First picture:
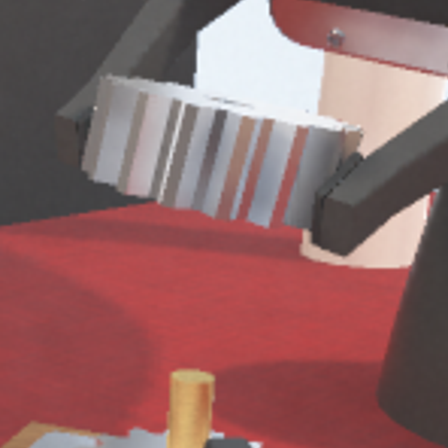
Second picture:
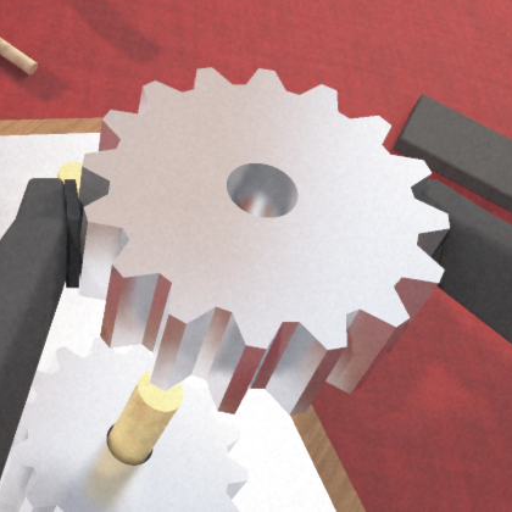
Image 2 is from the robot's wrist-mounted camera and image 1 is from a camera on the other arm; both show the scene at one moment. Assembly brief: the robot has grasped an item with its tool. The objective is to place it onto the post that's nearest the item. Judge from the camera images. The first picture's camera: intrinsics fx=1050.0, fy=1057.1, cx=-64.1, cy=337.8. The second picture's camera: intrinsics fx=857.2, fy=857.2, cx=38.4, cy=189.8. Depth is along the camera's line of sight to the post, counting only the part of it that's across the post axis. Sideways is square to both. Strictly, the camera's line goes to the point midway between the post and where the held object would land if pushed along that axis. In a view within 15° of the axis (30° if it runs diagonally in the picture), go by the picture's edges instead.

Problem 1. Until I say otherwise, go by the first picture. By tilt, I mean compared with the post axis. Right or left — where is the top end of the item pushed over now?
It is pushed over to the right.
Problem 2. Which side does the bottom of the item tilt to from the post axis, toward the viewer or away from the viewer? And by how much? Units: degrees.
Away, 1°
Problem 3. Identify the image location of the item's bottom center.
[205, 194]
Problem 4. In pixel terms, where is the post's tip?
[192, 376]
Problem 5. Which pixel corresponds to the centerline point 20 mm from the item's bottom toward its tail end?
[229, 102]
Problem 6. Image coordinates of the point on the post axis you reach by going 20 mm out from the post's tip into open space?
[198, 291]
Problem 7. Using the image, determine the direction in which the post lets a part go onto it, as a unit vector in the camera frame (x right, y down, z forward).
[0.00, 0.96, 0.27]
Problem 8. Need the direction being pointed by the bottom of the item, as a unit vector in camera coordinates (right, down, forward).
[-0.17, 0.93, 0.33]
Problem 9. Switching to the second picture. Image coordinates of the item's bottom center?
[234, 264]
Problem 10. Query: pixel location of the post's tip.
[160, 389]
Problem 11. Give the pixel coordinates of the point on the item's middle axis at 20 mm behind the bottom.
[262, 190]
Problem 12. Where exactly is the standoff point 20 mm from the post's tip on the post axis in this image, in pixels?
[192, 335]
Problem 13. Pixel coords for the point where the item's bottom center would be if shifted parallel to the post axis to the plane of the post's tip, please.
[160, 389]
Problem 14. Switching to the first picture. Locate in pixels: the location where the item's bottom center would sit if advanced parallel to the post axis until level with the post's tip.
[192, 376]
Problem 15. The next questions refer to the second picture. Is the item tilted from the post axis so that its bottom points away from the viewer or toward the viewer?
Away
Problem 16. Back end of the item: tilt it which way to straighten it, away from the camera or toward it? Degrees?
Away from the camera, 9°
